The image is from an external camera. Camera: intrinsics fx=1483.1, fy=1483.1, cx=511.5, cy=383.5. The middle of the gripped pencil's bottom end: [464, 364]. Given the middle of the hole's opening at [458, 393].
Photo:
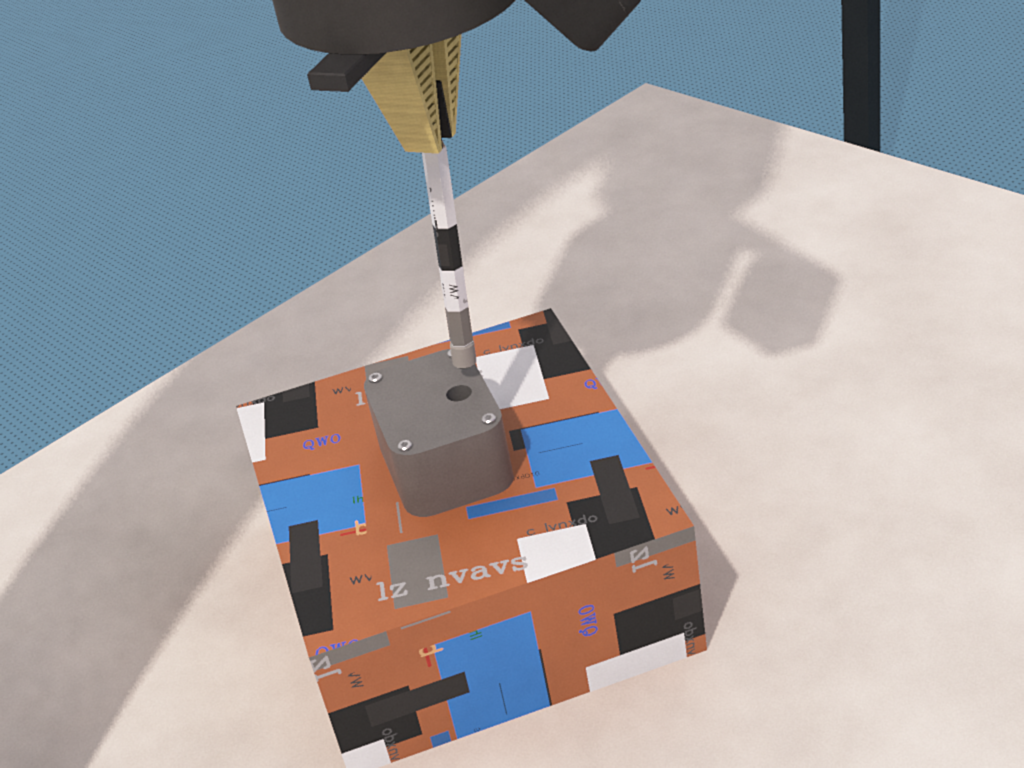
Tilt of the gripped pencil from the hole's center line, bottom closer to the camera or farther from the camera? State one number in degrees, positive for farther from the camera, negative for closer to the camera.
-6
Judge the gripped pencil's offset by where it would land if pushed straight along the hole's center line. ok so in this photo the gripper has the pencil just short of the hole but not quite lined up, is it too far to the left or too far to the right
too far to the right
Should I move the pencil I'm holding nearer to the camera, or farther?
I should move it nearer.
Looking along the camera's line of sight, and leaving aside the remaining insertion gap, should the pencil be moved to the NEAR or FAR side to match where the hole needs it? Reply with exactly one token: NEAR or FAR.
NEAR
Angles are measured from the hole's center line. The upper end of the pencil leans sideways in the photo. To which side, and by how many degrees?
Right, 3°
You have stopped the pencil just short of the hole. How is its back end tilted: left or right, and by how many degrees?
Right, 3°
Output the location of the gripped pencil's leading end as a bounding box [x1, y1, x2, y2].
[455, 359, 474, 368]
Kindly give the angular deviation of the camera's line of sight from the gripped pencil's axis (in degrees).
60
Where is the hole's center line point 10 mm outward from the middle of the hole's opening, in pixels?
[454, 371]
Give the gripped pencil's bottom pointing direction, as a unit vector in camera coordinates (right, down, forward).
[0.11, 0.85, 0.51]
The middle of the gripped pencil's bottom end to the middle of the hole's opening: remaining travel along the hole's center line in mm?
6.9 mm
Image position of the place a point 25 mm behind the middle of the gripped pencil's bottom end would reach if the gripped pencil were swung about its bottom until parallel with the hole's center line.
[453, 309]
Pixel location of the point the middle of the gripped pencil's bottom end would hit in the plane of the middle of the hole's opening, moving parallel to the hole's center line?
[468, 378]
